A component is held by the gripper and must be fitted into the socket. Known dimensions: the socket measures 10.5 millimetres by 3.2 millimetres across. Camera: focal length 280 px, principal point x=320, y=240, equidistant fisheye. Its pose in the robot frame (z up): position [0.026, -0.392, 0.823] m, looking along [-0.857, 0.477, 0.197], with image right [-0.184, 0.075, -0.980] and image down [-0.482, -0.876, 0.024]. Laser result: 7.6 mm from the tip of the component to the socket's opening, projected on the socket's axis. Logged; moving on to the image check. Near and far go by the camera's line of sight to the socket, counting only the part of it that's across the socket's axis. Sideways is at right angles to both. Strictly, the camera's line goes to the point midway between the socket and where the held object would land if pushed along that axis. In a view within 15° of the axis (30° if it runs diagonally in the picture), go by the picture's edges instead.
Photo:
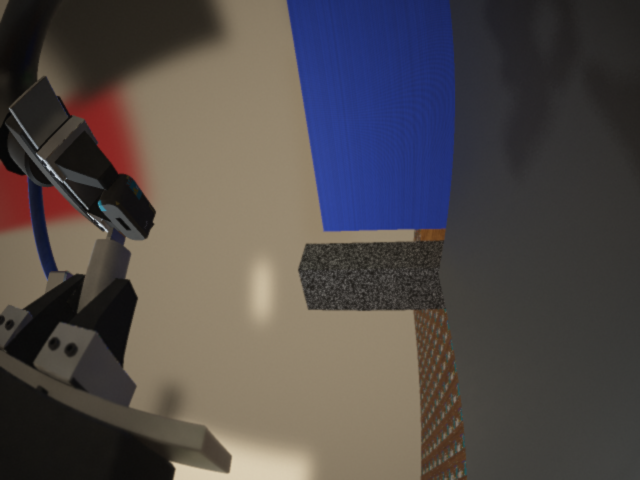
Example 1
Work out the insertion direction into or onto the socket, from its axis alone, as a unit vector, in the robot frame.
[0.00, 1.00, 0.07]

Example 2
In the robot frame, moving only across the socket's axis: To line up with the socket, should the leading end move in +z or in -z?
+z

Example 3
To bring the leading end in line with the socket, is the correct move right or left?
Right

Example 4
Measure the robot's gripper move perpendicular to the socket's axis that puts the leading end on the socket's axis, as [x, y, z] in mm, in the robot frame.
[-4.2, -0.3, 4.1]

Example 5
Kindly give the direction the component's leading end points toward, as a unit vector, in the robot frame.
[0.04, 1.00, 0.08]

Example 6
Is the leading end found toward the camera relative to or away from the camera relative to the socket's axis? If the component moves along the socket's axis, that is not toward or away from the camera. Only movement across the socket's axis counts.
Toward

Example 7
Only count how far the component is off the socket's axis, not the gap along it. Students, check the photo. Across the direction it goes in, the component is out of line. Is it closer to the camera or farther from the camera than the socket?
Closer
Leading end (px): x=117, y=233
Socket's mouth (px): x=123, y=224
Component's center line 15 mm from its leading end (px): x=108, y=265
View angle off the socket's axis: 65 degrees
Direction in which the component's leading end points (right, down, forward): [-0.02, -0.89, 0.46]
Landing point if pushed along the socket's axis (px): x=123, y=218
